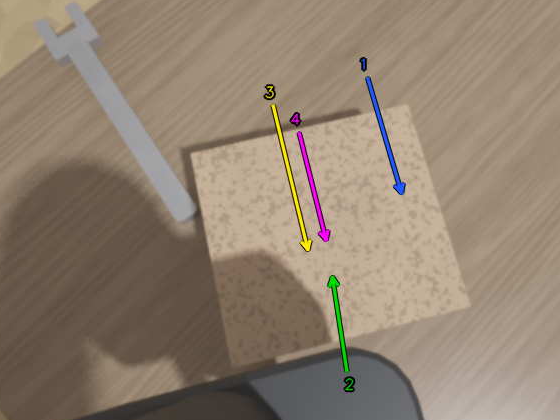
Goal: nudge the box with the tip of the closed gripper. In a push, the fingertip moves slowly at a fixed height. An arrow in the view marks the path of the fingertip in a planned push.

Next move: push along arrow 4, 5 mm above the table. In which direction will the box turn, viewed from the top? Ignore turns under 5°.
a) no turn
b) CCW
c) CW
a
